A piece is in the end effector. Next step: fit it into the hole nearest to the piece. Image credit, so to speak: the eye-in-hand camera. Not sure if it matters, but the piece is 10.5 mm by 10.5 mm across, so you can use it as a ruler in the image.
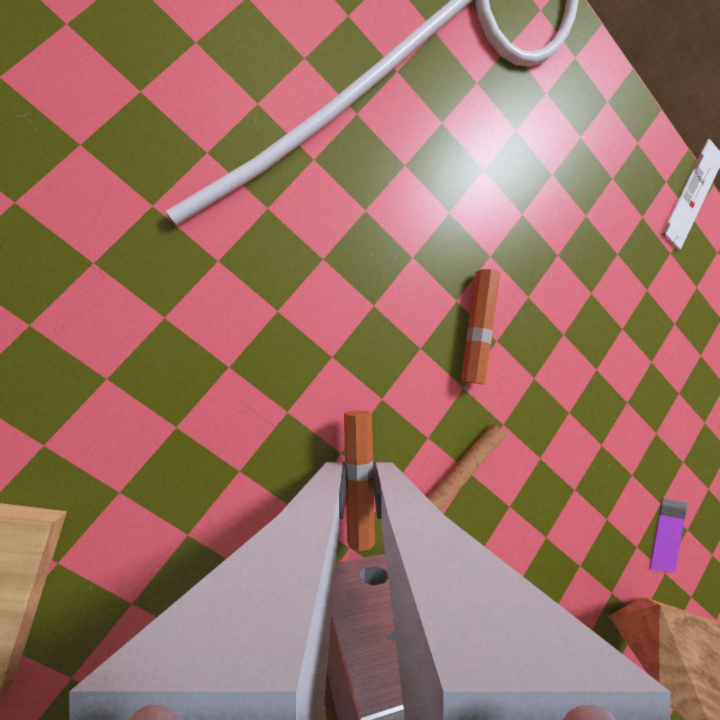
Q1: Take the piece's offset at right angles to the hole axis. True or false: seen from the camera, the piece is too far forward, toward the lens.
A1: False
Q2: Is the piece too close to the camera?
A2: No.
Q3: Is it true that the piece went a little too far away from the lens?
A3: Yes
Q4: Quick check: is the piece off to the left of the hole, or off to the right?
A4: It's off to the left.
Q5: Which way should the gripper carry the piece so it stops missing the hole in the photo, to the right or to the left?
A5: It should carry it to the right.
